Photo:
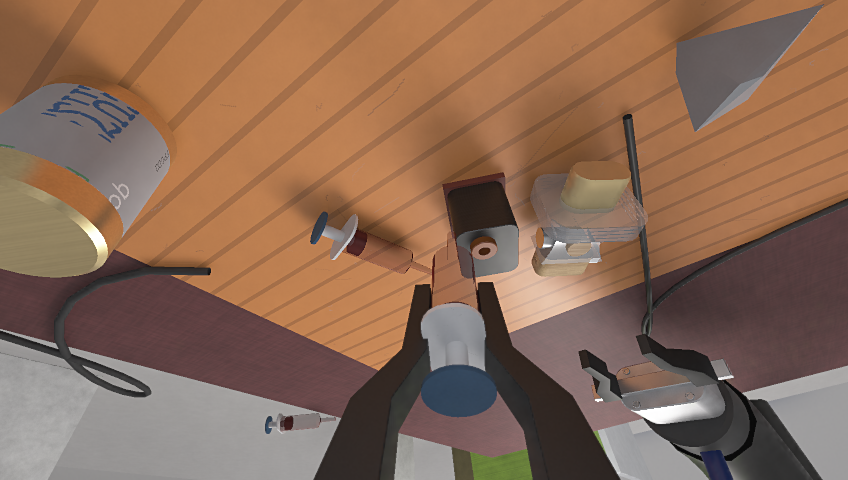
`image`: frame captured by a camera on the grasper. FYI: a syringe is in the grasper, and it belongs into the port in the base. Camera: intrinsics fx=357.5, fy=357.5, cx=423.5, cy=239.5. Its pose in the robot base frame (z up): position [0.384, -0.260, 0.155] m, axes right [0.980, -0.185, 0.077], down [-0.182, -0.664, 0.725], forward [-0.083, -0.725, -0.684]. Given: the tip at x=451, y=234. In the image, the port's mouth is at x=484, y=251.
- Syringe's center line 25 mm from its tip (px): x=453, y=268
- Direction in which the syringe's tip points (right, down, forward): [0.04, -0.52, 0.85]
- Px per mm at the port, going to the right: 2.1
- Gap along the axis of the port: 4 mm
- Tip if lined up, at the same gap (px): x=486, y=257
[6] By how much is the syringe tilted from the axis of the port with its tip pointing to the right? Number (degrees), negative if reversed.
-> 3
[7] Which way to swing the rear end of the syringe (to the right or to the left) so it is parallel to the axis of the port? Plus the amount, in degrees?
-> Right, 3°
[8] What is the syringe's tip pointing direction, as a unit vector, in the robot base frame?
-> [0.07, -0.28, -0.96]
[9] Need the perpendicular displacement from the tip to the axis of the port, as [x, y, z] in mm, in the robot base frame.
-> [14.3, -20.1, 0.0]
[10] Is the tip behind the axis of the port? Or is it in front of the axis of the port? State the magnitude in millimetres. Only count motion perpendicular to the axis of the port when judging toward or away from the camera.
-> In front, 21 mm
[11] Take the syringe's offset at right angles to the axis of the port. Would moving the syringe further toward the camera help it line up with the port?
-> No
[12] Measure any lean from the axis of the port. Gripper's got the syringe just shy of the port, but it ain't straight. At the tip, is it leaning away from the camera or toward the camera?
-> Away
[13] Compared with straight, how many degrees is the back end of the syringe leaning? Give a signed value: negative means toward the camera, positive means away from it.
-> -16°
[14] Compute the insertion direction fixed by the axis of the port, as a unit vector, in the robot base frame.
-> [0.00, 0.00, -1.00]
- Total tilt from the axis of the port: 17°
